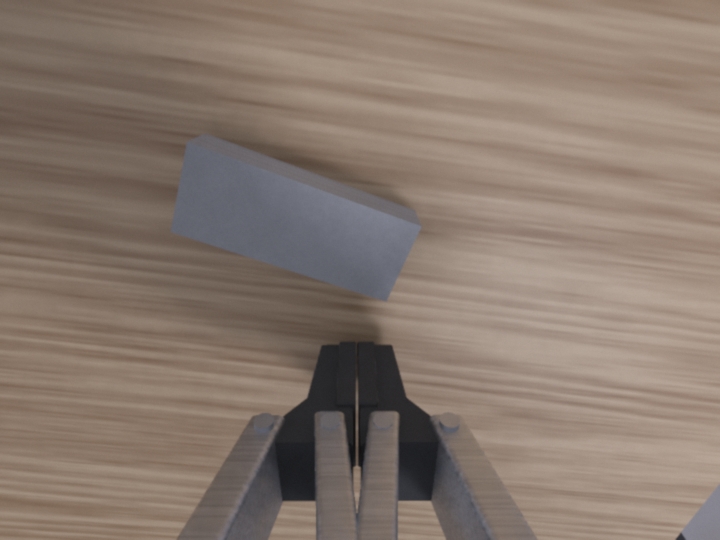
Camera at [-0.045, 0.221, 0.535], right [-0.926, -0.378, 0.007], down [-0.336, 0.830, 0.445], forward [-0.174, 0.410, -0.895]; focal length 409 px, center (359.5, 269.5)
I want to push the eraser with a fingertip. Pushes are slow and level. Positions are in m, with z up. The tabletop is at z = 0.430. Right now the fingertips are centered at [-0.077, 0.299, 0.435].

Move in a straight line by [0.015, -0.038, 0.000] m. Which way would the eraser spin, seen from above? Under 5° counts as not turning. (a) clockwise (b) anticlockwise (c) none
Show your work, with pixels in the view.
The push goes from [356, 371] to [357, 250].
In the view, it goes mostly up.
The center of mass is at [299, 220].
The push's line passes right of the center of mass.
Pushing up, right of the center of mass, turns it counterclockwise.
Answer: b

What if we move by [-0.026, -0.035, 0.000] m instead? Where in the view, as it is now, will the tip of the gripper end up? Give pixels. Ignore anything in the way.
[485, 309]

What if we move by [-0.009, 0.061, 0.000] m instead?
[317, 496]
